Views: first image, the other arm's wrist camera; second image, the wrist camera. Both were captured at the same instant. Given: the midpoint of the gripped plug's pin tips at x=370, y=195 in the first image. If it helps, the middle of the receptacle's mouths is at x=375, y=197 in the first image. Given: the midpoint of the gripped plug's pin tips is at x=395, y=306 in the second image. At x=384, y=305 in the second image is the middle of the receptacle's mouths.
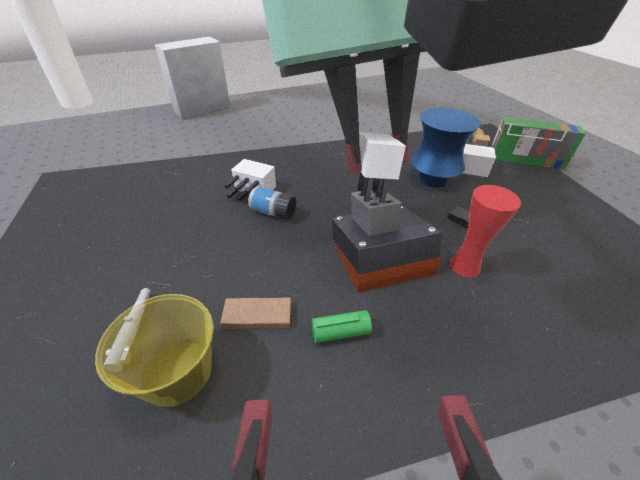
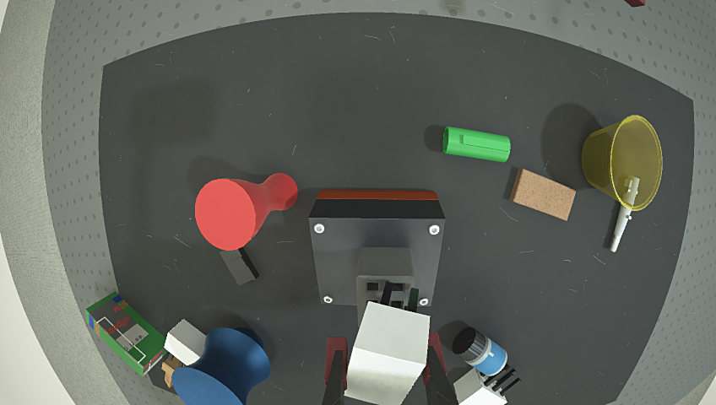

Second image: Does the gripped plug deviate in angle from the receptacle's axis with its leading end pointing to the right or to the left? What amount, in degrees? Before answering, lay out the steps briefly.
Leading end at x=395, y=306
30 mm back along its center line: x=385, y=354
If it were straight, that would be at x=396, y=357
The difference has a component of 11.5 px to the left
At about 2.45 px/mm, that's 11.5 / 2.45 = 4.7 mm
Its rear end leans asin(4.7 / 30) = 9° that way, so its leading end points to the right
=> 9° right
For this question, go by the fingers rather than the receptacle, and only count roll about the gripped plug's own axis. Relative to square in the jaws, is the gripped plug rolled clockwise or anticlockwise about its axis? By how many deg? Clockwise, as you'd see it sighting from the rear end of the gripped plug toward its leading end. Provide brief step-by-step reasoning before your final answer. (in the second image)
Across its leading end, its midline runs from x=380, y=302 to x=411, y=309
Square in the fingers, that would run from x=379, y=304 to x=411, y=307
So it's rolled about 11° clockwise
=> 11° clockwise
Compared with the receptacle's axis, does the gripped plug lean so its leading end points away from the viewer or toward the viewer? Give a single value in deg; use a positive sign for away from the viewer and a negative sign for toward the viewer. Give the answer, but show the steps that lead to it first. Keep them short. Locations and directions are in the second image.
Leading end at x=395, y=306
30 mm back along its center line: x=385, y=354
If it were straight, that would be at x=396, y=357
The difference has a component of 2.6 px toward the viewer
At about 1.28 px/mm, that's 2.6 / 1.28 = 2.0 mm
Its rear end leans asin(2.0 / 30) = 4° that way, so its leading end points away from the viewer
=> 4
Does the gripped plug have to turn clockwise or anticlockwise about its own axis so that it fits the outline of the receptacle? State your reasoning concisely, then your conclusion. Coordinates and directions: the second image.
Across its leading end, its midline runs from x=380, y=302 to x=411, y=309
Matched to the receptacle, that would run from x=379, y=303 to x=411, y=307
So it's rolled about 10° clockwise
=> Anticlockwise
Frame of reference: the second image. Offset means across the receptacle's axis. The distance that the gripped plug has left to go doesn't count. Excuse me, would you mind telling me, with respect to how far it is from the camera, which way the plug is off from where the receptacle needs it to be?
Too near the camera
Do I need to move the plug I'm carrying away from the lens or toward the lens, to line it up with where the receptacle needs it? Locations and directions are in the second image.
I need to move it away from the lens.
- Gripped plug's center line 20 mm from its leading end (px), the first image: x=375, y=171
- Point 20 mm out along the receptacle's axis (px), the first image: x=375, y=173
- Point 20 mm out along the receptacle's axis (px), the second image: x=384, y=336
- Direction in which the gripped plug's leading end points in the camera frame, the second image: [0.25, -0.41, 0.88]
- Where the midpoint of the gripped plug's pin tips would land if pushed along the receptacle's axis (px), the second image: x=395, y=301
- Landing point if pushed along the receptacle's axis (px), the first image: x=370, y=199
